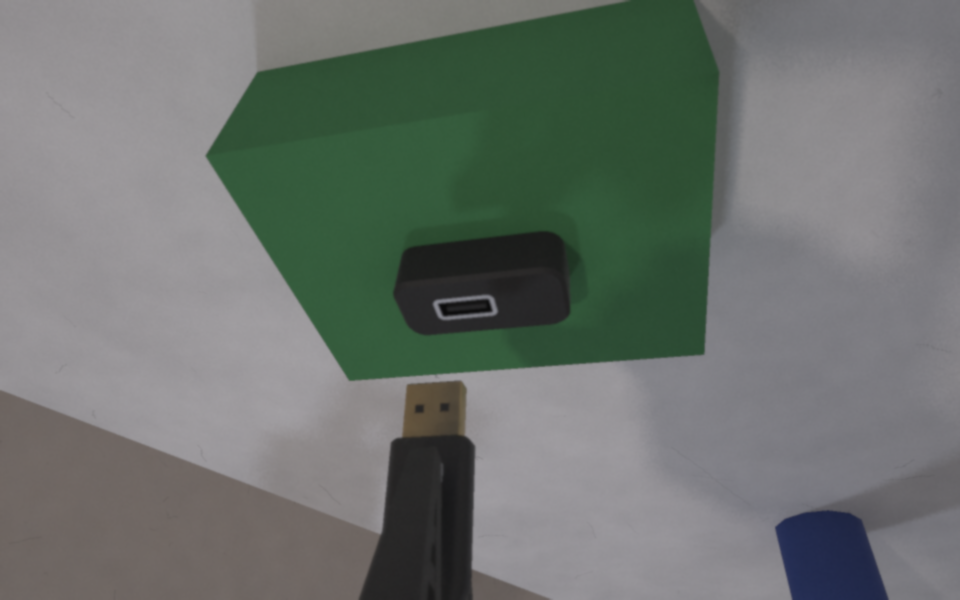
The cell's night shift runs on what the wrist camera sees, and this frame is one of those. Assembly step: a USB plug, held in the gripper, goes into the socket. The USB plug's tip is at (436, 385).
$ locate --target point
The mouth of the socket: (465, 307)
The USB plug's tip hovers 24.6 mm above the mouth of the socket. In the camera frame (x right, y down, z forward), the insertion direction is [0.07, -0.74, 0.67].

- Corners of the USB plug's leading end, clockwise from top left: (406, 383), (461, 379), (467, 387), (413, 391)
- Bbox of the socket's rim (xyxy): [437, 297, 493, 317]
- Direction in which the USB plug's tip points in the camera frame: [0.03, -0.87, 0.49]
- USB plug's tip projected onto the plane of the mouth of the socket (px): (449, 298)
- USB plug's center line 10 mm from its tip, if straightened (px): (430, 427)

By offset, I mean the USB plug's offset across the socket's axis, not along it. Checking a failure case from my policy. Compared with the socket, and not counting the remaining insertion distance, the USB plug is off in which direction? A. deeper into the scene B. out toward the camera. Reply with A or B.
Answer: B

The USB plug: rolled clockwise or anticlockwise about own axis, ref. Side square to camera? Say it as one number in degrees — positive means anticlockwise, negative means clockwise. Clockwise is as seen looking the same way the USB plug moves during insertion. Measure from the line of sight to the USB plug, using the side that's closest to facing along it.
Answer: +18

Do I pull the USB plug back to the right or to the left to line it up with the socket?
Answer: right

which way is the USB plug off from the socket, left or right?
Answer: left

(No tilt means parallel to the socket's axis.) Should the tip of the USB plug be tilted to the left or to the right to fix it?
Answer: The tip should be tilted to the right.

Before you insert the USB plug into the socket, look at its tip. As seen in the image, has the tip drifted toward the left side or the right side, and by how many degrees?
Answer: The left side, 4 degrees

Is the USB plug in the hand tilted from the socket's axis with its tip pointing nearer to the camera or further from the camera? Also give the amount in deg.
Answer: Nearer, 12°

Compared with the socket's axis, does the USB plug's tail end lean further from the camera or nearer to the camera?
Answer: Further
